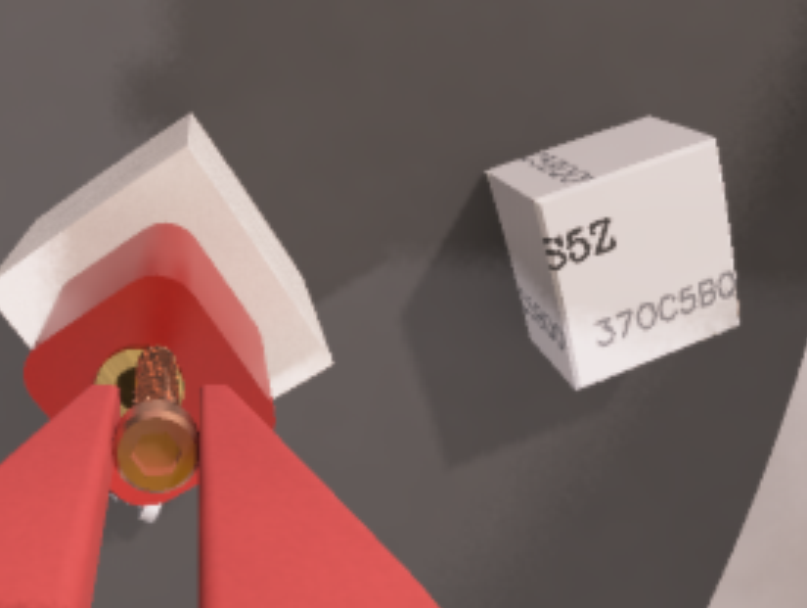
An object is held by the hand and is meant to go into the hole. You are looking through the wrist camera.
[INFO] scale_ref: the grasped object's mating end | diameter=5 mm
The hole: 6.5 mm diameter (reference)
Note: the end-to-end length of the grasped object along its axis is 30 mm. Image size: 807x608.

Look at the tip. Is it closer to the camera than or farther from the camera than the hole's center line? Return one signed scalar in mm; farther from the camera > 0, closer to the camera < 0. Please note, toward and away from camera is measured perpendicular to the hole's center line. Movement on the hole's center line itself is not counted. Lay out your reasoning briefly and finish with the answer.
Tip at (156,364), hole at (139,389)
Gap along the axis ≈ 2.8 mm
Pushed straight in, it lands at (158,355)
Its miss has a component of 36.6 px closer to the camera
Scale that way ≈ 7.15 px/mm
Offset = 36.6 / 7.15 = 5.1 mm
=> -5.1

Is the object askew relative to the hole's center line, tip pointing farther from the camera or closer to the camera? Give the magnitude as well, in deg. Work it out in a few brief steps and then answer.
If it were straight, the object would be seen about 25° from end-on
It's seen about 15° from end-on
Its rear end leans 25 - 15 = 10° closer to the camera, so its tip points farther from the camera
=> 10° farther

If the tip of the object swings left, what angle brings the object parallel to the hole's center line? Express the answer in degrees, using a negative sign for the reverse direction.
-2

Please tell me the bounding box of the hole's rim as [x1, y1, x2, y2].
[114, 366, 164, 411]

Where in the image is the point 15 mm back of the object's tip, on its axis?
(156,402)

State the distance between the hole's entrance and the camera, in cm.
10.1 cm

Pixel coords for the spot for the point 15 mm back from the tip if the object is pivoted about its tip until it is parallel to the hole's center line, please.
(149,424)
